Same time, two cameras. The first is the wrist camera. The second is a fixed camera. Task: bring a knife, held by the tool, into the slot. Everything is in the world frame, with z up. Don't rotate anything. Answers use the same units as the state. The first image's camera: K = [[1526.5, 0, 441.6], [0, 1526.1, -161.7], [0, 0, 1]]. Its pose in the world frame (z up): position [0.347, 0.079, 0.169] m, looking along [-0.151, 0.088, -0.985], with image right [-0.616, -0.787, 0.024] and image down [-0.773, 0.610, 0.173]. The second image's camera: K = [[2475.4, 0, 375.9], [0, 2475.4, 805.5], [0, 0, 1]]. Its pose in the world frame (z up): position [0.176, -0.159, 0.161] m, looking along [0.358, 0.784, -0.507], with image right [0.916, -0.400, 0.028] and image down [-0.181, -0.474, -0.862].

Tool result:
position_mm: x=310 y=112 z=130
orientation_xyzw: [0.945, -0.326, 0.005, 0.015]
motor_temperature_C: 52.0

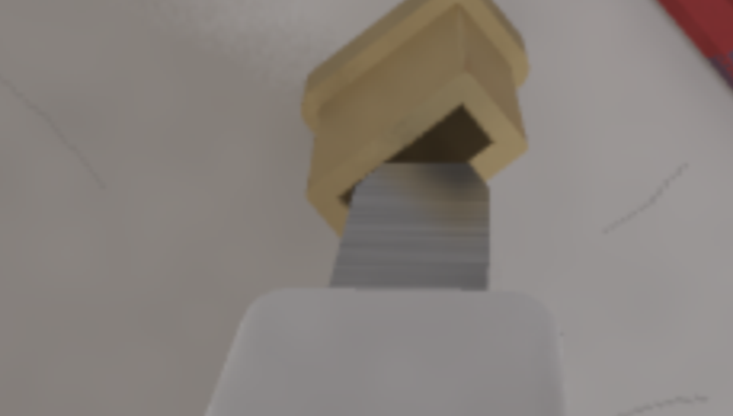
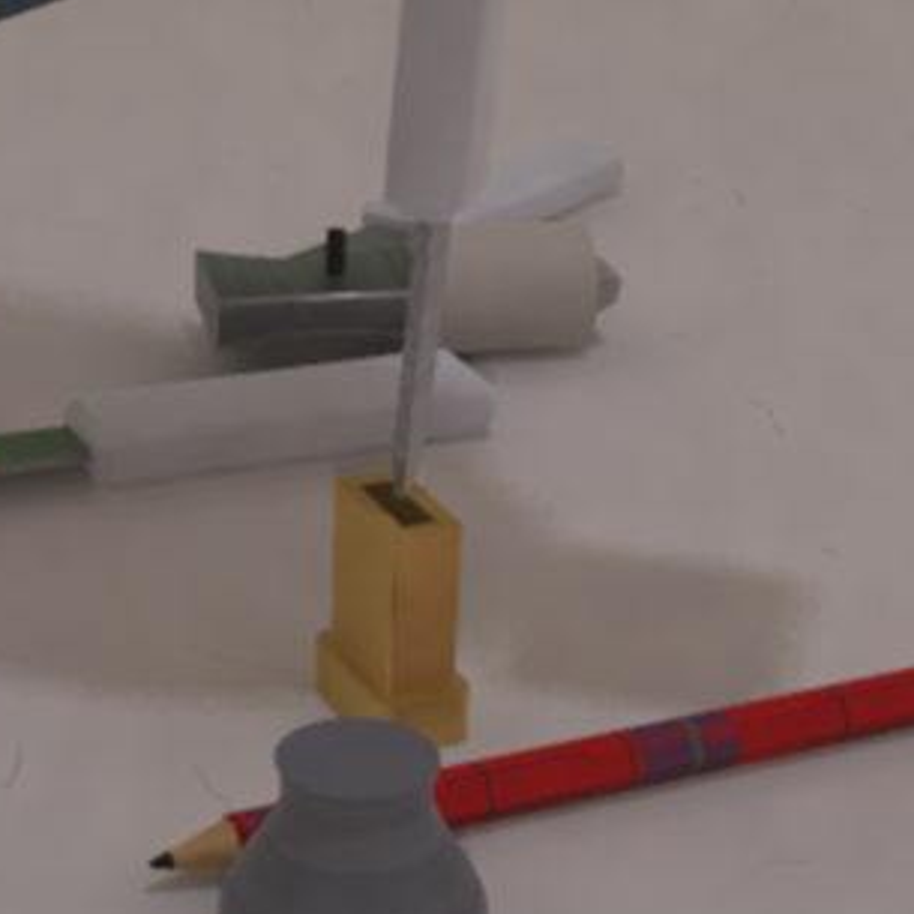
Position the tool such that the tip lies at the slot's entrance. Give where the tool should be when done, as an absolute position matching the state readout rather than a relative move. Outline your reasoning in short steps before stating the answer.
Now at x=310 y=112 z=130
Move by x=0 y=2 z=-2
x: 310 + 0 = 310
y: 112 + 2 = 114
z: 130 - 2 = 128
So: x=310 y=114 z=128
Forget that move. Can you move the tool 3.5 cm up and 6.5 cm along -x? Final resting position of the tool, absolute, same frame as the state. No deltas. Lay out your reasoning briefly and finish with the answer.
Now at x=310 y=112 z=130
Move by x=-65 y=0 z=35
x: 310 - 65 = 245
y: 112 + 0 = 112
z: 130 + 35 = 165
So: x=245 y=112 z=165
